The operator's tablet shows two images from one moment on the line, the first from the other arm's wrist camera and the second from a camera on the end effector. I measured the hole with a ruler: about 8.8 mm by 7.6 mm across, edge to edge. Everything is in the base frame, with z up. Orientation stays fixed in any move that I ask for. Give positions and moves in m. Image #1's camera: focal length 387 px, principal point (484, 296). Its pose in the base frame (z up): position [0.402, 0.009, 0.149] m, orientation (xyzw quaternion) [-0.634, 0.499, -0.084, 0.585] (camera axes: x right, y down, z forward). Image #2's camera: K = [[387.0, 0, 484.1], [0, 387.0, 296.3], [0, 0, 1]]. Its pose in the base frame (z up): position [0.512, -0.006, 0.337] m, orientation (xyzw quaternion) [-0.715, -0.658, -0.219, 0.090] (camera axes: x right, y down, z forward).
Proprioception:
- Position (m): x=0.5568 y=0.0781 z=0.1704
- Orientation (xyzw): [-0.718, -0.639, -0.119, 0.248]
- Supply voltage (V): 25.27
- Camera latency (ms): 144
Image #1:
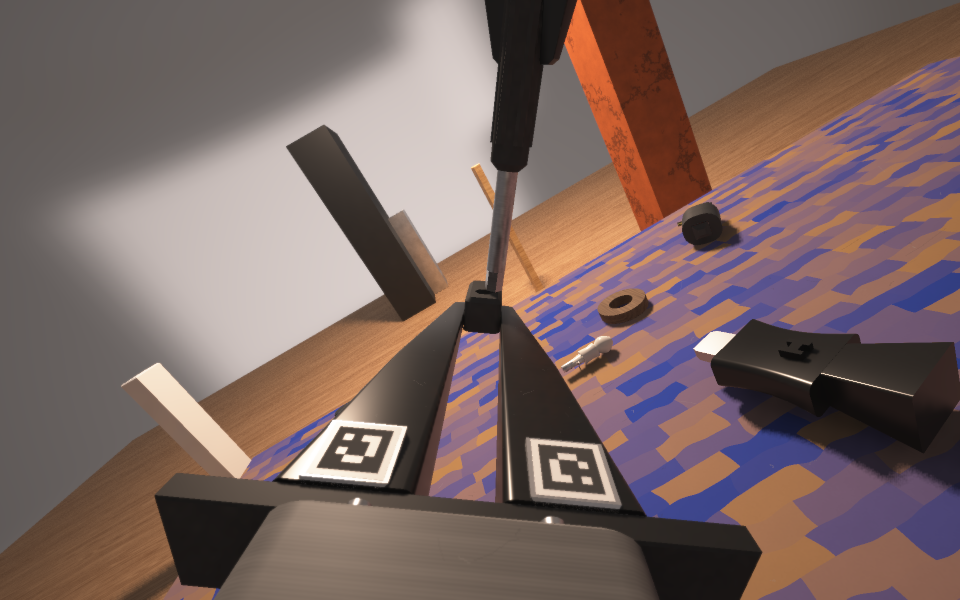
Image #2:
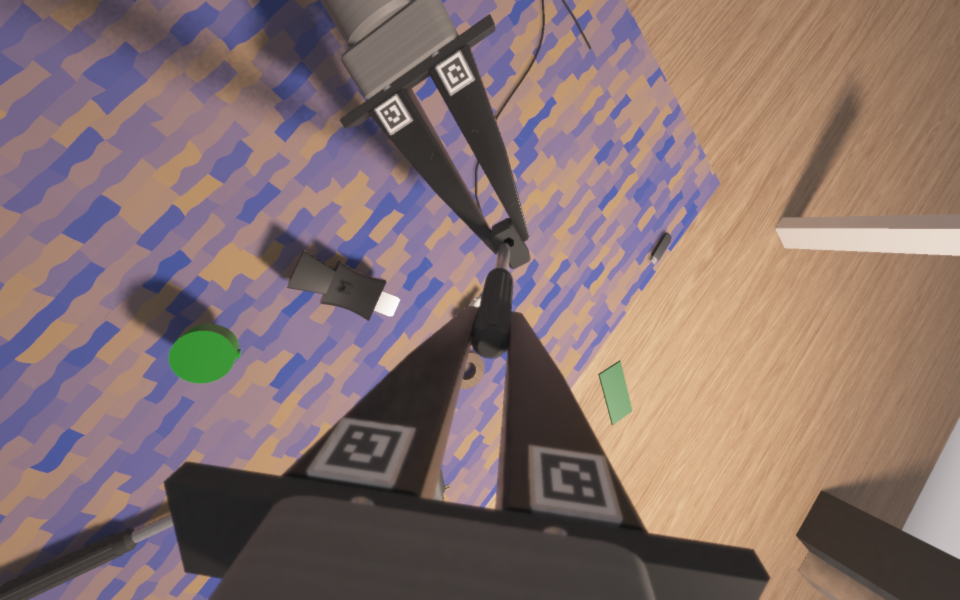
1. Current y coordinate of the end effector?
0.0781 m

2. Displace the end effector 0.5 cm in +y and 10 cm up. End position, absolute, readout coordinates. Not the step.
x=0.5568 y=0.0831 z=0.2704

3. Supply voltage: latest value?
25.27 V
